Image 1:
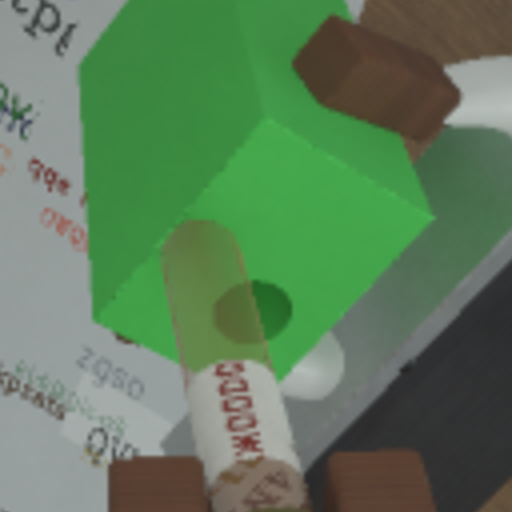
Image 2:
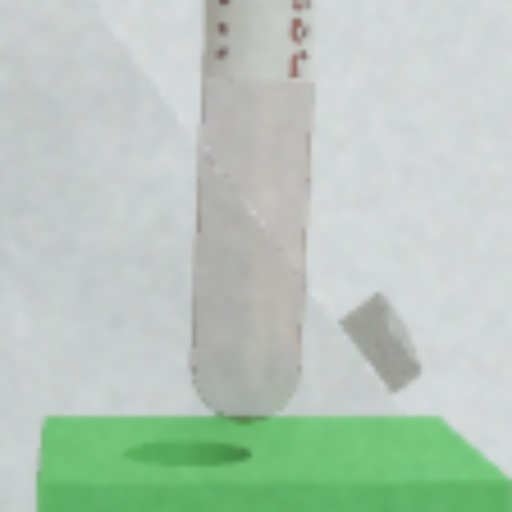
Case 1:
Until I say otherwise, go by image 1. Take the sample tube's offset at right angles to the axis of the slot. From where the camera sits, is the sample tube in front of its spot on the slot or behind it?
in front
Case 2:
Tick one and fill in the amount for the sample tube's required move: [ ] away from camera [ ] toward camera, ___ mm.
Away from camera, 14.2 mm
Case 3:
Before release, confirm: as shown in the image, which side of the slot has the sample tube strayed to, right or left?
Left
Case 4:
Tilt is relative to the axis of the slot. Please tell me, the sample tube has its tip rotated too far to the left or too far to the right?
Too far to the left.
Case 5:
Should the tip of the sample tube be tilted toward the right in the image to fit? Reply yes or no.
yes
